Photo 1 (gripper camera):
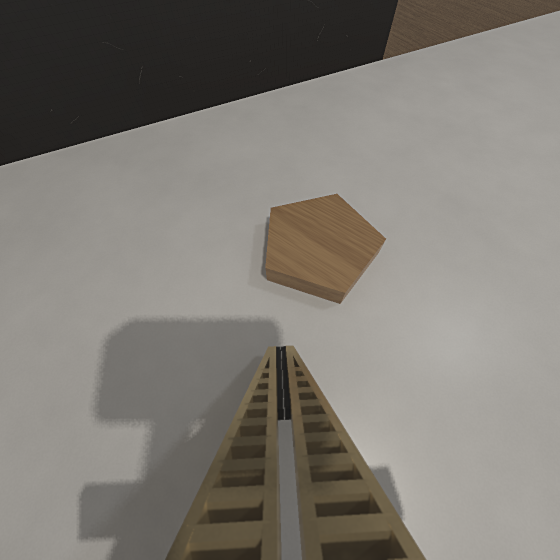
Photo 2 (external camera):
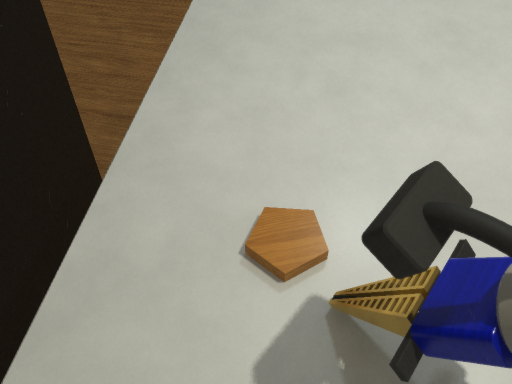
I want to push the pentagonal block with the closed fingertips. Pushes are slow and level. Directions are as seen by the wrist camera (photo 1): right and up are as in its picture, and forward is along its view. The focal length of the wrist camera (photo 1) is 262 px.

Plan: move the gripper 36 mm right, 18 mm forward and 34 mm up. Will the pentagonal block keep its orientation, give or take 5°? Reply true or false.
false

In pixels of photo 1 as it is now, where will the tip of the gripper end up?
(348, 278)
